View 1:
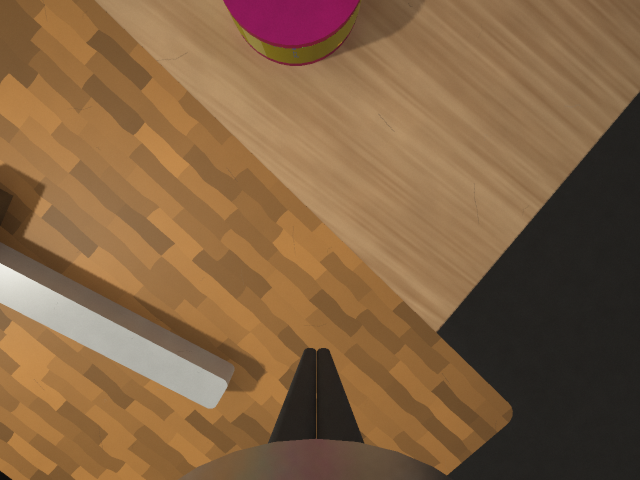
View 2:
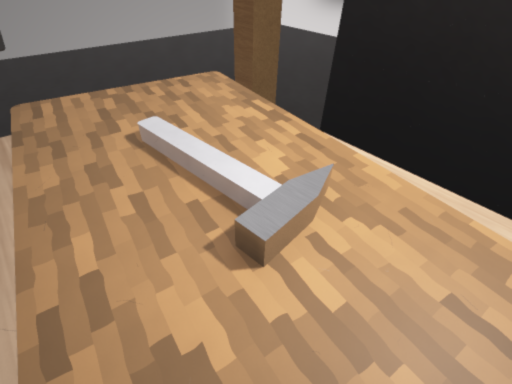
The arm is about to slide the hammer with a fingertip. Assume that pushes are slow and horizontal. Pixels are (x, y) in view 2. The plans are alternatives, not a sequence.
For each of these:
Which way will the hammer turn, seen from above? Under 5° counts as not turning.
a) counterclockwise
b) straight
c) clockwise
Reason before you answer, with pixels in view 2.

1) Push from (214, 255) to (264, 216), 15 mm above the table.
Center of mass: (276, 205)
Looking along the push, its line passes 2 mm right of the center of mass.
That leaves almost no lever to turn it.
Answer: b

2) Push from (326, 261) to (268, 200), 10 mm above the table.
Center of mass: (276, 205)
The line of the push goes through the center of mass.
That leaves almost no lever to turn it.
Answer: b

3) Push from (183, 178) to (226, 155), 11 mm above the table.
Center of mass: (276, 205)
Looking along the push, its line passes 87 mm left of the center of mass.
Pushing on the left turns it clockwise.
Answer: c

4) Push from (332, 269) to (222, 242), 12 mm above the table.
Center of mass: (276, 205)
Looking along the push, its line passes 49 mm left of the center of mass.
Pushing on the left turns it clockwise.
Answer: c

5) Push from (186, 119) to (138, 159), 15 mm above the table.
Center of mass: (276, 205)
Looking along the push, its line passes 144 mm right of the center of mass.
Pushing on the right turns it counterclockwise.
Answer: a

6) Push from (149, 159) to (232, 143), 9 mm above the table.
Center of mass: (276, 205)
Looking along the push, its line passes 113 mm left of the center of mass.
Pushing on the left turns it clockwise.
Answer: c

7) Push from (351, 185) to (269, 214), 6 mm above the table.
Center of mass: (276, 205)
Looking along the push, its line passes 1 mm left of the center of mass.
The fingertip meets that side 53° from head-on, so it slides along it, and the force ends up right of the center of mass.
That turns it counterclockwise.
Answer: a

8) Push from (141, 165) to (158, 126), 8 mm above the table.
Center of mass: (276, 205)
Looking along the push, its line passes 126 mm left of the center of mass.
Pushing on the left turns it clockwise.
Answer: c
